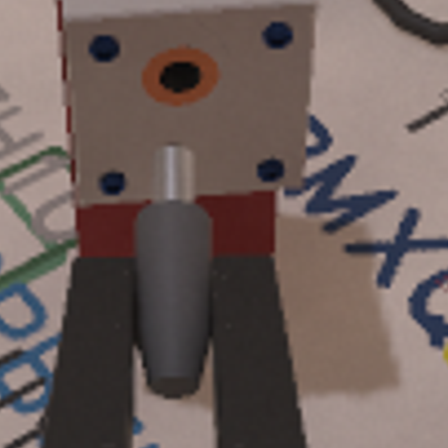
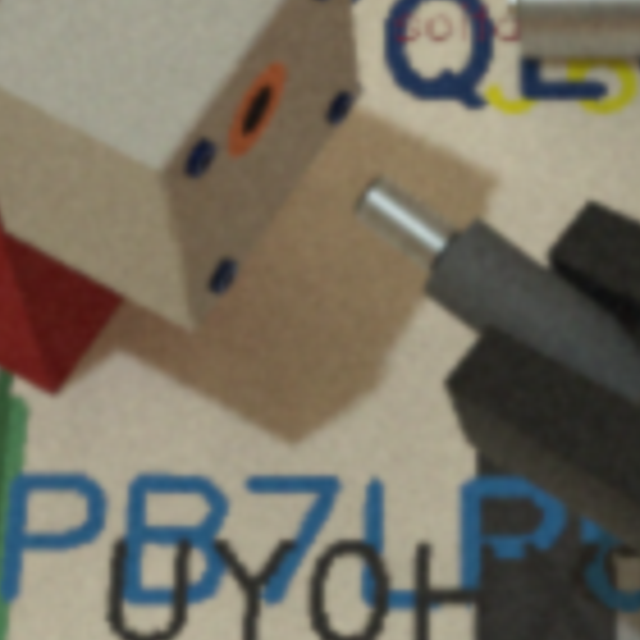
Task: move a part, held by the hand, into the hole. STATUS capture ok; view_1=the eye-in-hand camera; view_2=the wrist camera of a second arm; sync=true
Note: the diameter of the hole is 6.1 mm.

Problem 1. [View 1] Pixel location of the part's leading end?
(172, 152)

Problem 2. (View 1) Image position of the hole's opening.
(180, 76)

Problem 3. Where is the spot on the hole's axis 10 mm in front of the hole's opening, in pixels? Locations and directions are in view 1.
(187, 125)

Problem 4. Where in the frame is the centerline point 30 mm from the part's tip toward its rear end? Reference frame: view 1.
(173, 348)

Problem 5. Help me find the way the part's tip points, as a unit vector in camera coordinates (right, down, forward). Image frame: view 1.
[-0.01, -0.83, 0.56]

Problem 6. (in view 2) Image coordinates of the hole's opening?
(256, 110)

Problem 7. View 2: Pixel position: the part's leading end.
(365, 192)

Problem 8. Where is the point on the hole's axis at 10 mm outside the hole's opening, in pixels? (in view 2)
(337, 151)

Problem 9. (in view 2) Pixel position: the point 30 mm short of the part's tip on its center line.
(599, 366)

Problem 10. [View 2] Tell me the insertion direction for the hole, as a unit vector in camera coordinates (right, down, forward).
[-0.86, -0.43, 0.28]

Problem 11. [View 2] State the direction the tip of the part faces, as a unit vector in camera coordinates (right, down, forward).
[-0.80, -0.58, 0.17]

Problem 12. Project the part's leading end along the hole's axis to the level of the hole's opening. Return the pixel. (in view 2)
(243, 128)

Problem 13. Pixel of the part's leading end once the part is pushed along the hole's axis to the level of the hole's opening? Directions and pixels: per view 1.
(162, 77)

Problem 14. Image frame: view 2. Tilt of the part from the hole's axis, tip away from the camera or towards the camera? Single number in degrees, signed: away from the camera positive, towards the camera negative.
-7

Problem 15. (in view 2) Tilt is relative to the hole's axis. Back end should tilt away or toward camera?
toward

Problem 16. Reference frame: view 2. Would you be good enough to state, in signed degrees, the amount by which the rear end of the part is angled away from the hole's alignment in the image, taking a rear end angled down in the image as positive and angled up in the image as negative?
+9°

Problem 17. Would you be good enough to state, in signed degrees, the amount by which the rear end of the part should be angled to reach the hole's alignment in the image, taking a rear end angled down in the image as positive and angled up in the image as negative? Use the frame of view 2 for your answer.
-9°

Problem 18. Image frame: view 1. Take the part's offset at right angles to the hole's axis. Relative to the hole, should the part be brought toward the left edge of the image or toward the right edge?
It should be brought toward the right edge.

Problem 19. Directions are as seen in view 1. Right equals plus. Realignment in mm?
2.6 mm
